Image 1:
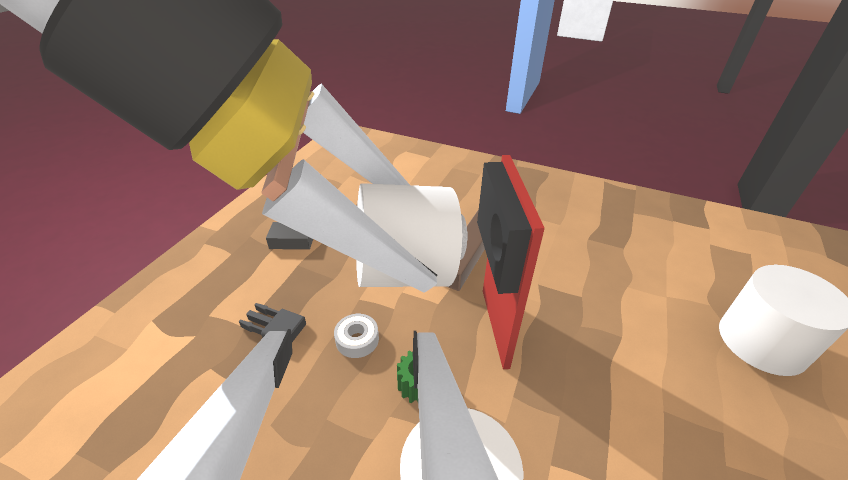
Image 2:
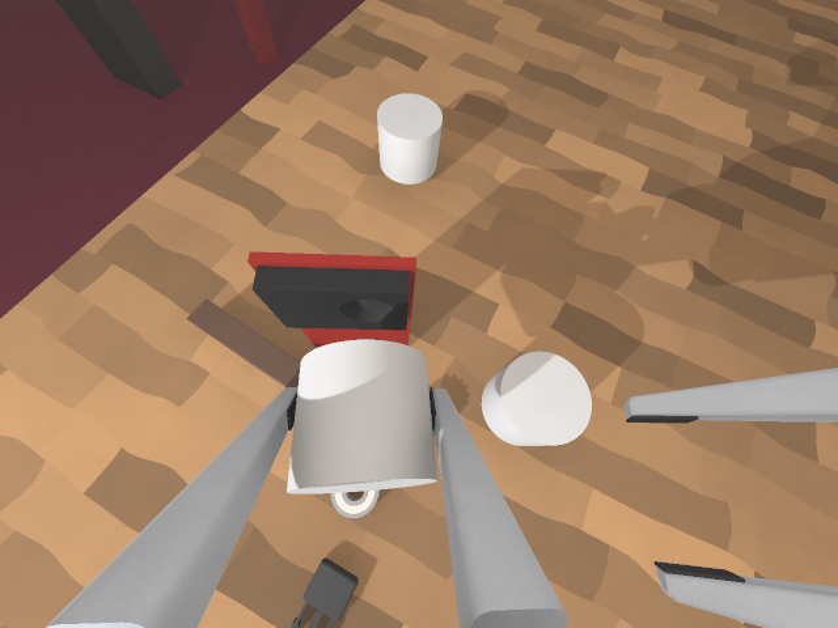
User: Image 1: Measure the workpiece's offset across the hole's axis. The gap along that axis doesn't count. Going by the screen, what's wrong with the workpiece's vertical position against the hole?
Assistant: It's high
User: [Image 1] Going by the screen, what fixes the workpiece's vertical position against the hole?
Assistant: Bring it lower
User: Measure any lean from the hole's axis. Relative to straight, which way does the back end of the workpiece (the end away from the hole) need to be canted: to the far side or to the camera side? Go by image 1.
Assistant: Far side
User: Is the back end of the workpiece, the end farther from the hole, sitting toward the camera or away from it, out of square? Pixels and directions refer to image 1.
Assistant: Toward the camera
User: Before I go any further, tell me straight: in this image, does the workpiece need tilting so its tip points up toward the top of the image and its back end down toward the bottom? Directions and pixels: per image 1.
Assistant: Yes
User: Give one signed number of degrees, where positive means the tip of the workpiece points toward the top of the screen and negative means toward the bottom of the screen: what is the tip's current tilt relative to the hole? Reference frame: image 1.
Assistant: -3.7
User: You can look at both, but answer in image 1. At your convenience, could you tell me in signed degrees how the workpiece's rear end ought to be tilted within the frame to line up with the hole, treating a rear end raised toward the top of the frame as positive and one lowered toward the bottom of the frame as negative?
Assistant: -3.7°
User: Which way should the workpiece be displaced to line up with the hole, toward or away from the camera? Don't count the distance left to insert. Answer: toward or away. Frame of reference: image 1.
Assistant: away
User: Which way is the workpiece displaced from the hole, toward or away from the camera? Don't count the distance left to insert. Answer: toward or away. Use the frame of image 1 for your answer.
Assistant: toward
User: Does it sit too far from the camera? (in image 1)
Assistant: No.
